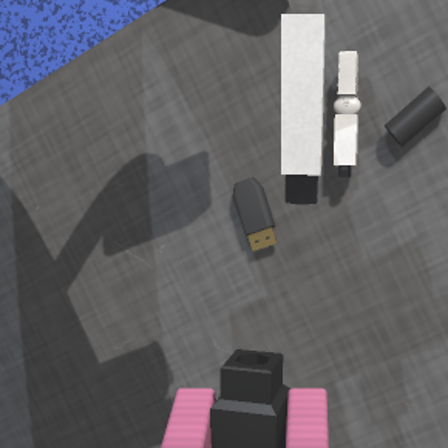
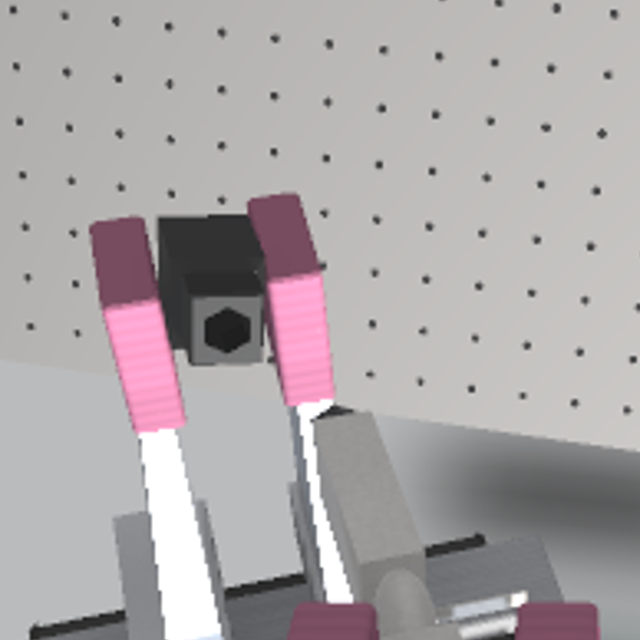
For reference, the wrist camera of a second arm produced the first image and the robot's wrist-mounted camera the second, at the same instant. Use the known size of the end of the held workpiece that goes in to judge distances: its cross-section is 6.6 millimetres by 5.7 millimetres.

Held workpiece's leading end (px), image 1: (301, 201)
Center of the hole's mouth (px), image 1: (252, 359)
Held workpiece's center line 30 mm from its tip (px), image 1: (304, 17)
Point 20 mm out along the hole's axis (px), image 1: (254, 256)
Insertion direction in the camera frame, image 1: [-0.04, 0.95, 0.31]
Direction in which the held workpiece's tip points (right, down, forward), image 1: [-0.01, 0.92, 0.39]
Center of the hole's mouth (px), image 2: (227, 330)
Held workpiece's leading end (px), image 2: (335, 425)
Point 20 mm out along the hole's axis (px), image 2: (252, 405)
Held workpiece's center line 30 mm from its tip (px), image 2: (394, 595)
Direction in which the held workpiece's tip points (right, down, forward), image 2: [-0.30, -0.62, 0.72]
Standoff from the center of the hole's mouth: 30 mm
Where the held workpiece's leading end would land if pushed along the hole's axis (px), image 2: (286, 310)
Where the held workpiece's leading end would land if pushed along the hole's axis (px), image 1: (295, 358)

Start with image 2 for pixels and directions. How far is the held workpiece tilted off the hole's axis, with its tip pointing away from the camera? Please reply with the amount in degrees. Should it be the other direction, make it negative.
-5

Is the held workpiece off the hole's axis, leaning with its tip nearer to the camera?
Yes

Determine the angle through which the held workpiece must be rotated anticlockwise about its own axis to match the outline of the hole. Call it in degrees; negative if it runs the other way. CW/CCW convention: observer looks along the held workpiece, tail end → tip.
-8

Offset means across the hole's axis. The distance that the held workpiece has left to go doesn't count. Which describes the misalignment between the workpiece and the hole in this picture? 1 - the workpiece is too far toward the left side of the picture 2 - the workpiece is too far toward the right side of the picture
2

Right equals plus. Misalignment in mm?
8 mm

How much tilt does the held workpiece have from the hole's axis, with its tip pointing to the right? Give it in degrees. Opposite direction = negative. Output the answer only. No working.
2

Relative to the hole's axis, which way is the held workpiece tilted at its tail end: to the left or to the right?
Left

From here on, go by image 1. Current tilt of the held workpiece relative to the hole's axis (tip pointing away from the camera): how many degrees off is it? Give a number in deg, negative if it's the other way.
5

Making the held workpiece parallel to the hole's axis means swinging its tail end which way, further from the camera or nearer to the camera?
Further

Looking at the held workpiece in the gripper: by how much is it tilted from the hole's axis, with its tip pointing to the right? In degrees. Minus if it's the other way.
1

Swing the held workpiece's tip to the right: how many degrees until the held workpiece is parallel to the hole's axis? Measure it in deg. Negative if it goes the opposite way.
-1
